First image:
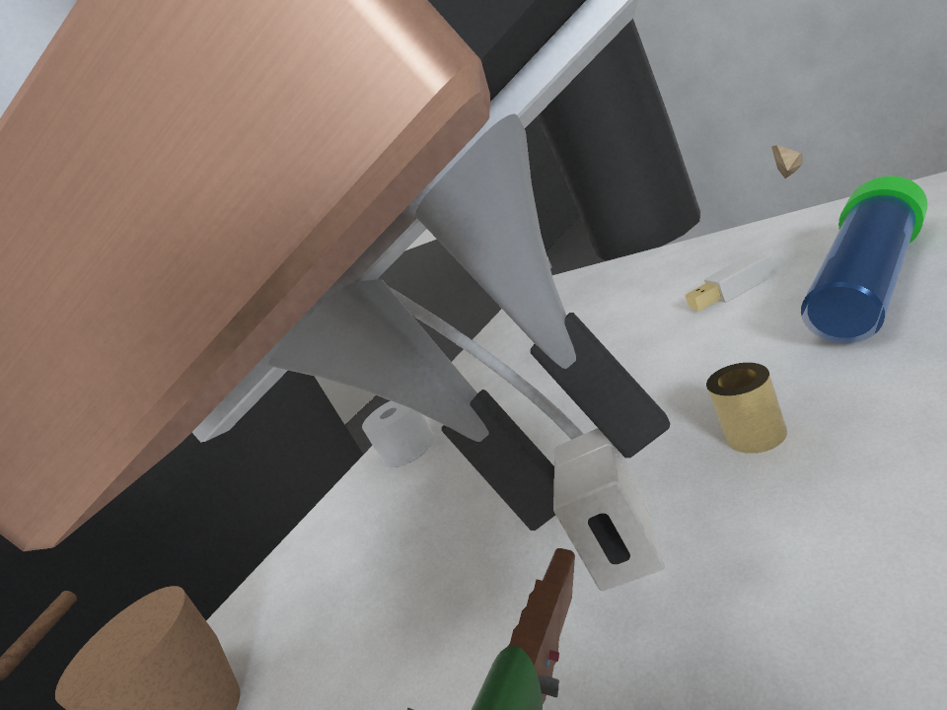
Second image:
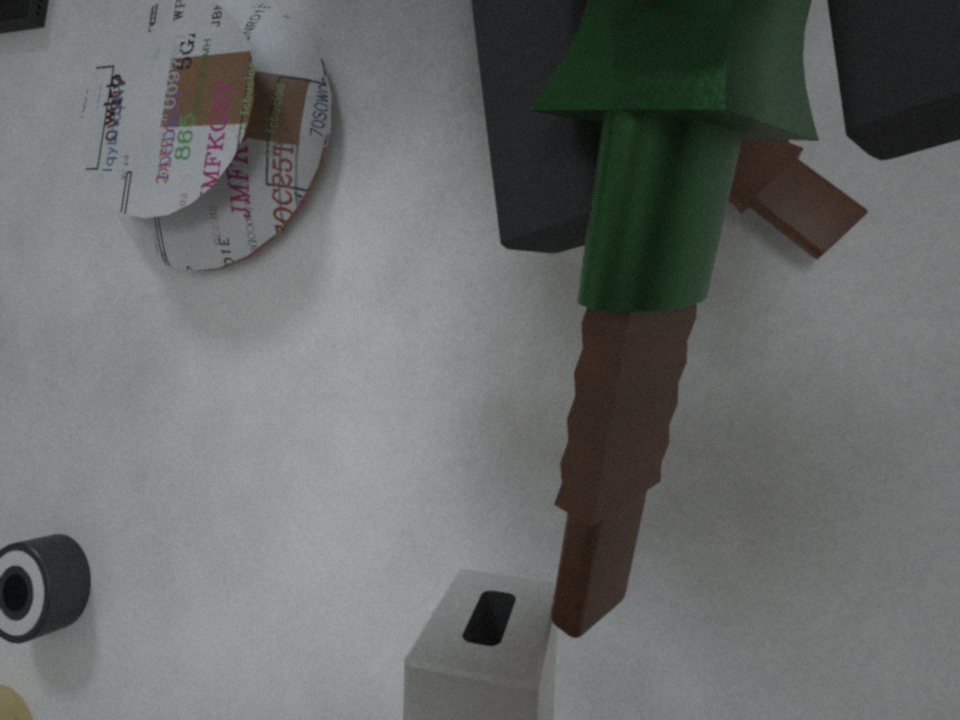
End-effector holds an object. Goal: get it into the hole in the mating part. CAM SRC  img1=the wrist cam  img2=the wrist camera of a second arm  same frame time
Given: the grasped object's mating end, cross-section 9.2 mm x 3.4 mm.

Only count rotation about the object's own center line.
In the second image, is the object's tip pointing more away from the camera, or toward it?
away
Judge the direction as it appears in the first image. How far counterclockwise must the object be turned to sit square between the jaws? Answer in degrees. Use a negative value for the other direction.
2
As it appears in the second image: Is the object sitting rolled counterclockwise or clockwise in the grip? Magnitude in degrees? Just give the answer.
clockwise, 2 degrees
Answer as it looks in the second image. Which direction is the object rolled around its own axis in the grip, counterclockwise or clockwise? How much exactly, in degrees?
clockwise, 2 degrees
